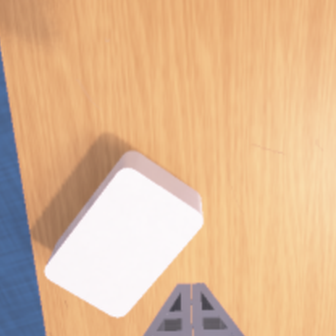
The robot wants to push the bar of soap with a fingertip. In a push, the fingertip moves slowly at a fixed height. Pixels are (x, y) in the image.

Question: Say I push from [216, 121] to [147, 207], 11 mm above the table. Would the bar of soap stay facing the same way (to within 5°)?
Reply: Yes.

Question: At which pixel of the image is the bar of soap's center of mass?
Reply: [124, 235]
